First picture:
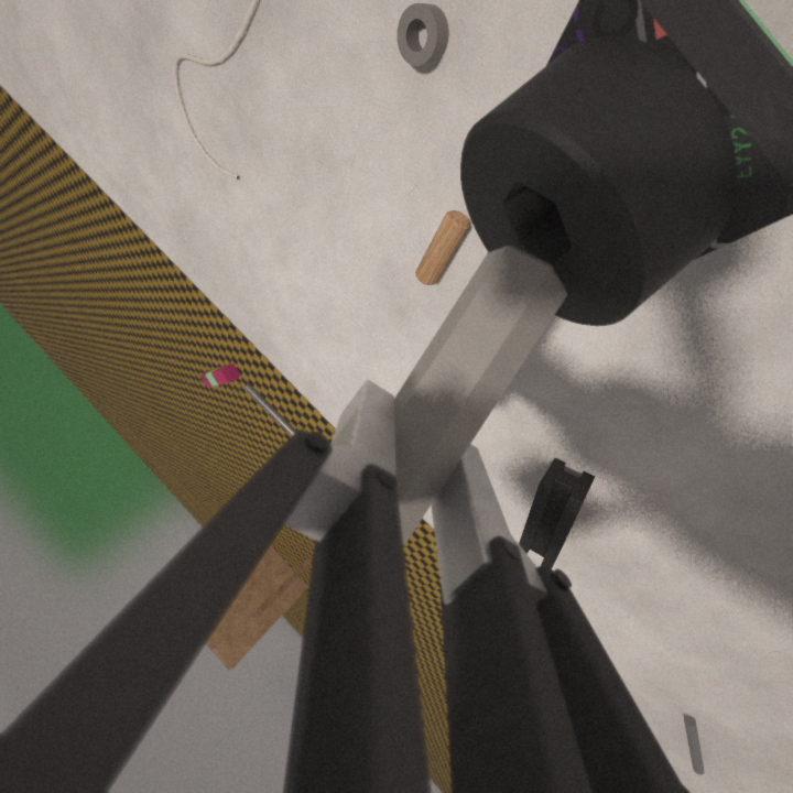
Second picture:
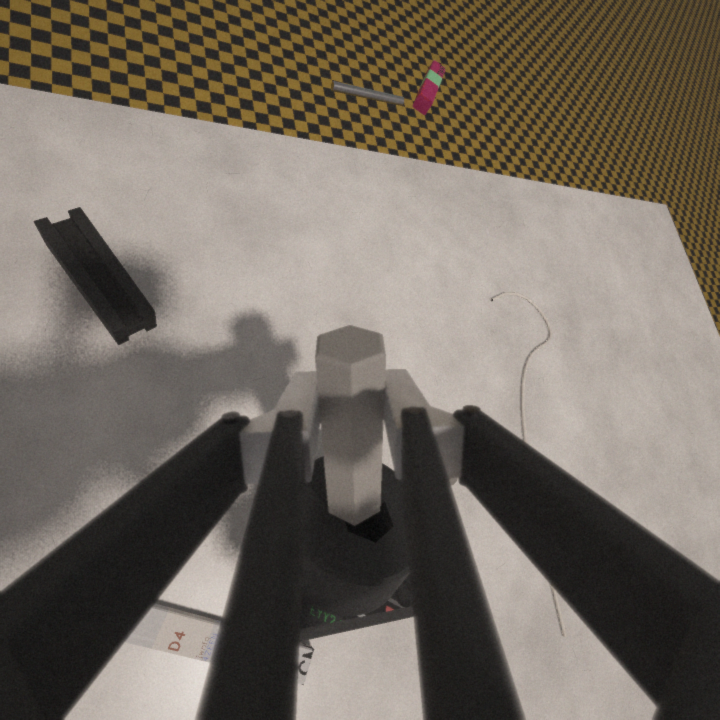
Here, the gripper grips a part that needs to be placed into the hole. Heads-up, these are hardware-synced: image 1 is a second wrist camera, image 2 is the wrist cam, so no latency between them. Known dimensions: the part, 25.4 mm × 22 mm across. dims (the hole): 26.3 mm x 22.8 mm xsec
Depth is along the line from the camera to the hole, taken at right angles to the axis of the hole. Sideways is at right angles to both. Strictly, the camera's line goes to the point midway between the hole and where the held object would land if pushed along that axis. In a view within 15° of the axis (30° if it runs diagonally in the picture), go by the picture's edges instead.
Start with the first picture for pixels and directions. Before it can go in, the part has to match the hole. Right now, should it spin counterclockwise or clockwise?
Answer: counterclockwise
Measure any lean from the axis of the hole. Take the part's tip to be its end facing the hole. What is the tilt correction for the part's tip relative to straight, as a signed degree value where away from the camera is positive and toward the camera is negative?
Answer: +4°
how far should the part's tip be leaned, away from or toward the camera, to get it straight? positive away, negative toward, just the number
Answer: +4°
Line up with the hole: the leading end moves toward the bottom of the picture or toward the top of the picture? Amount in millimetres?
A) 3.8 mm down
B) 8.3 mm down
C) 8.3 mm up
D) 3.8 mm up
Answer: C
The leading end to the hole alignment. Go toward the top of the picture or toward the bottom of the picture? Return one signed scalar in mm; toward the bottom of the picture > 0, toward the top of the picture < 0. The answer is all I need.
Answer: -8.3
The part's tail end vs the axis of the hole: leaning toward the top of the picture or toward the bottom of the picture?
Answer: down
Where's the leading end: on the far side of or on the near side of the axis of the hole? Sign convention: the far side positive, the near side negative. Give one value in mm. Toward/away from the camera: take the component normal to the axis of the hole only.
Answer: 2.6
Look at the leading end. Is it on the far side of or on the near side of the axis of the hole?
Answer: far side
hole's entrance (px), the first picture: [535, 225]
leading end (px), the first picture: [528, 269]
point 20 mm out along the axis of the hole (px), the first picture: [480, 270]
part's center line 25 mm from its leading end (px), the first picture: [480, 345]
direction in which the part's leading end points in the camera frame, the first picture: [0.54, -0.84, -0.03]
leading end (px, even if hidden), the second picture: [354, 500]
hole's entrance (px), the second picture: [367, 515]
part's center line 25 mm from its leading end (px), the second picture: [353, 463]
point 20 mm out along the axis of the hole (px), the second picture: [381, 489]
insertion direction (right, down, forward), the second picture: [-0.30, 0.78, 0.55]
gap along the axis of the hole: 8.0 mm
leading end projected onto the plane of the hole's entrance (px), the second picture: [349, 510]
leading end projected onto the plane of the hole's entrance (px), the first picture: [549, 251]
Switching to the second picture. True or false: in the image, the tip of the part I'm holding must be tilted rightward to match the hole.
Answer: False
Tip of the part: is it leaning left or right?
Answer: Right.
